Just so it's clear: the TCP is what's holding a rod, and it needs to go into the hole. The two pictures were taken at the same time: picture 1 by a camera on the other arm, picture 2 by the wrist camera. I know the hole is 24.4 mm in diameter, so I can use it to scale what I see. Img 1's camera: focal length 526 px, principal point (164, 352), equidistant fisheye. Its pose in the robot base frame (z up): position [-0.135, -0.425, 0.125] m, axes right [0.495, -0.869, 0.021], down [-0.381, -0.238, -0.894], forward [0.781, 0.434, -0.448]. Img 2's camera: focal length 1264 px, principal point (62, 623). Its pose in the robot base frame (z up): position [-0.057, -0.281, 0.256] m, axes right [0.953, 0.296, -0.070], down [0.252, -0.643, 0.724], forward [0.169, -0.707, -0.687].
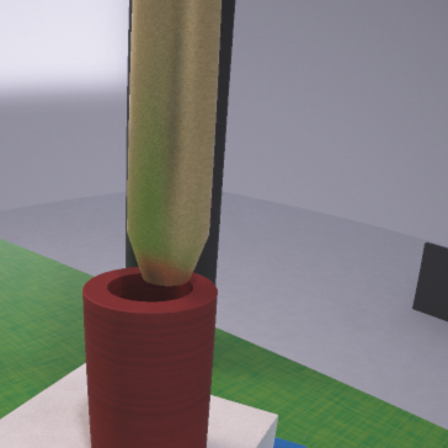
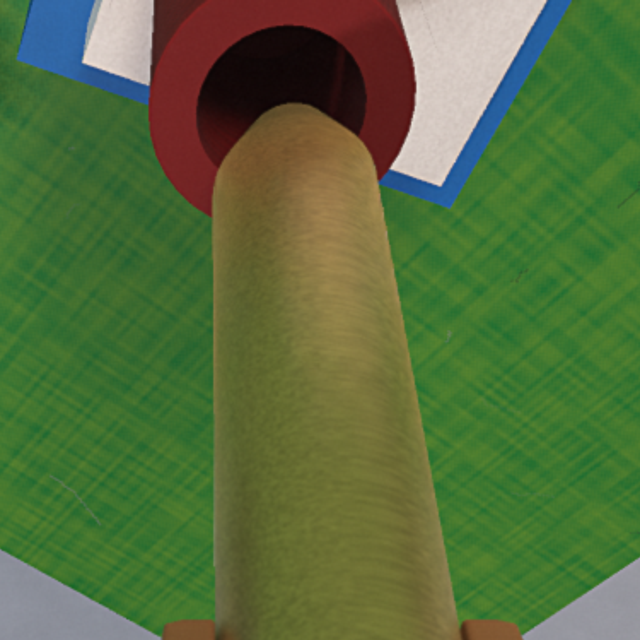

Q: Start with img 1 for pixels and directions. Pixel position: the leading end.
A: (166, 277)
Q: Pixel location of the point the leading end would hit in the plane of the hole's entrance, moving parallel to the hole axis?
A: (166, 285)
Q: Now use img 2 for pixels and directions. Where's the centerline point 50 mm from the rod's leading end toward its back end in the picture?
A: (308, 351)
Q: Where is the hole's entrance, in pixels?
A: (280, 111)
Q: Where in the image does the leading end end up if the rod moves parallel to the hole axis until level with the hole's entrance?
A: (289, 140)
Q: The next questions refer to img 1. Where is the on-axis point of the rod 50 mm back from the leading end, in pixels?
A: (173, 97)
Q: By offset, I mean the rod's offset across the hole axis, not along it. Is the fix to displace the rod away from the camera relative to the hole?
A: No
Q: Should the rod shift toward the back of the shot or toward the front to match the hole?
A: Toward the front
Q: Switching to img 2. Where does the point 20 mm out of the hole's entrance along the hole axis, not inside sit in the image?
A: (287, 178)
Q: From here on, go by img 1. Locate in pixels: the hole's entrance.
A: (150, 286)
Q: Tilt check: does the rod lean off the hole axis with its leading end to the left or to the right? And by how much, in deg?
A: Left, 1°
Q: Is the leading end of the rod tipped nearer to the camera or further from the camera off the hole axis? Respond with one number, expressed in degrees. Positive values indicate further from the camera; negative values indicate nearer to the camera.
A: +1
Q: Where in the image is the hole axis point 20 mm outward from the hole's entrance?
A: (151, 217)
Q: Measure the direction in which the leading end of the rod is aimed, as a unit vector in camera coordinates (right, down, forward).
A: [-0.03, 0.89, 0.46]
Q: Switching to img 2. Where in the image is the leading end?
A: (290, 148)
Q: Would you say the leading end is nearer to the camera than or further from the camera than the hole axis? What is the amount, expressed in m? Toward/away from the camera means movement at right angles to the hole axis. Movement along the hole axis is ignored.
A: Further, 0.0045 m
